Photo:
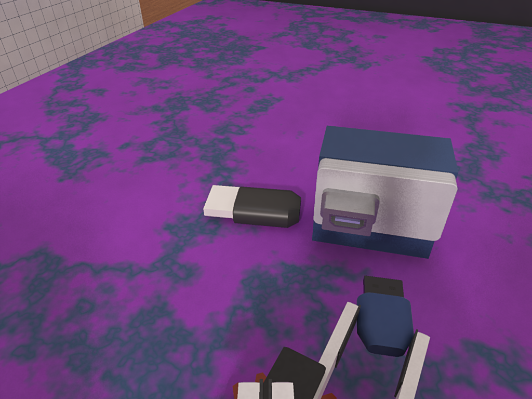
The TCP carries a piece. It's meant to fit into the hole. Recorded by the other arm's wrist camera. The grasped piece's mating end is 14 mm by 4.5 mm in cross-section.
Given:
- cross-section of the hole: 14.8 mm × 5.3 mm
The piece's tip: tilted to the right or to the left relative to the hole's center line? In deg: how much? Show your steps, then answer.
Tip at (382, 280)
20 mm back along its center line: (384, 328)
If it were straight, that would be at (381, 325)
The difference has a component of 4.0 px to the right
At about 3.04 px/mm, that's 4.0 / 3.04 = 1.3 mm
Its back end leans asin(1.3 / 20) = 4° that way, so its tip points to the left
So: left, 4°
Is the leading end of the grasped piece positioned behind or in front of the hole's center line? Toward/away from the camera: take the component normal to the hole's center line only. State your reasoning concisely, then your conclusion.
Tip at (382, 280), hole at (347, 222)
Gap along the axis ≈ 34.3 mm
Pushed straight in, it lands at (383, 221)
Its miss has a component of 3.6 px toward the viewer
Scale that way ≈ 1.68 px/mm
Offset = 3.6 / 1.68 = 2.1 mm
So: in front
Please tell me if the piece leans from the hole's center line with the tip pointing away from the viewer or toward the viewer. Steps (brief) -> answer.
Tip at (382, 280)
20 mm back along its center line: (384, 328)
If it were straight, that would be at (381, 325)
The difference has a component of 3.3 px away from the viewer
At about 1.76 px/mm, that's 3.3 / 1.76 = 1.9 mm
Its back end leans asin(1.9 / 20) = 5° that way, so its tip points toward the viewer
So: toward
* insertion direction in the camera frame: [0.23, -0.61, 0.76]
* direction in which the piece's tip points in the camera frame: [0.16, -0.68, 0.71]
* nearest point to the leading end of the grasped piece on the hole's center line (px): (340, 279)
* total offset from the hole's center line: 15.8 mm
